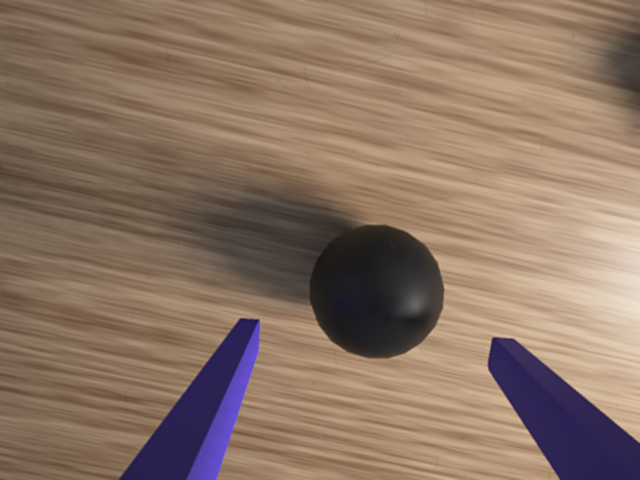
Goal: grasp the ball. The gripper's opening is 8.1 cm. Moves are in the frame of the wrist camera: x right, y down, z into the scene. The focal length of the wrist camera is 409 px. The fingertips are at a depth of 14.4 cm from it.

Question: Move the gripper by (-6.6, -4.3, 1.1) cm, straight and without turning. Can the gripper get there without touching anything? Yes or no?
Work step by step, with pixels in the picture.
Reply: Path of the gripper's tip: (374, 342) to (195, 220)
Height above the table: 6.0 cm to 4.1 cm
After 3.0 cm, a finger hits the ball at (415, 316).
Answer: No
